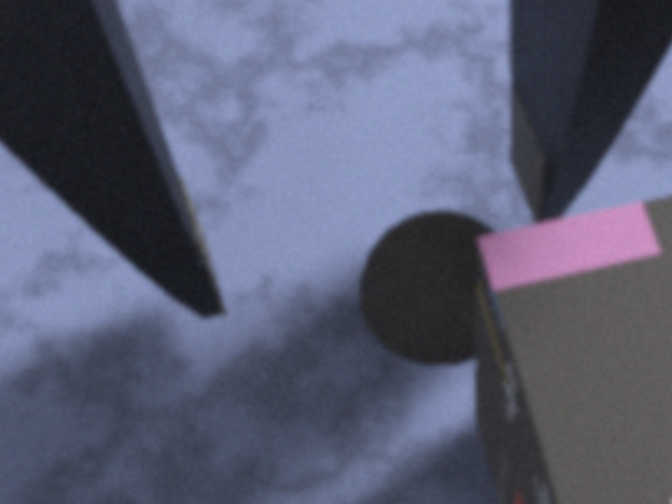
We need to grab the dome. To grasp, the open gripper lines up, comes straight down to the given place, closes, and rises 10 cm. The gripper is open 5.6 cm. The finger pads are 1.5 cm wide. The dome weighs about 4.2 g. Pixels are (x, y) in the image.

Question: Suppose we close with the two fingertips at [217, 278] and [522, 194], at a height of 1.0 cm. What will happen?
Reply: It slips out of the fingers as they lift.
